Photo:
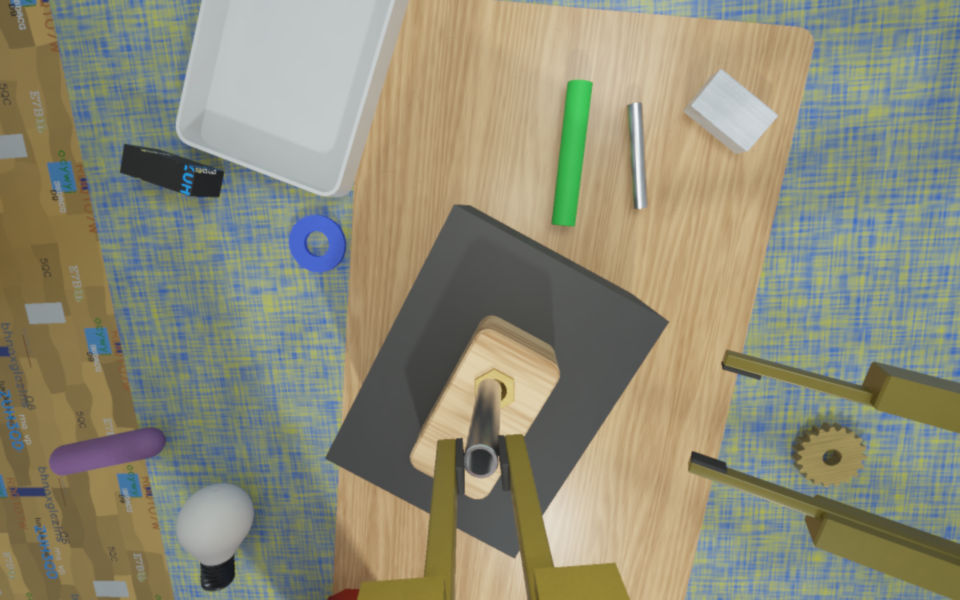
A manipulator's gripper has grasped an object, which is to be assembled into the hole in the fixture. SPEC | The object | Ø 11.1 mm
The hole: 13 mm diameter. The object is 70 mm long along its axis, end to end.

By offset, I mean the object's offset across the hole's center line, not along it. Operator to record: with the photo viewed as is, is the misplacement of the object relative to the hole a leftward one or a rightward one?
Leftward
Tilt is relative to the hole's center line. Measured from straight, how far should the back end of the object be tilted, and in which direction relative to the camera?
4°, away from the camera
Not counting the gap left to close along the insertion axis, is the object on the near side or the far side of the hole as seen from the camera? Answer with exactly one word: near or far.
near
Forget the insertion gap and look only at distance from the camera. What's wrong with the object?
Too close to the camera.
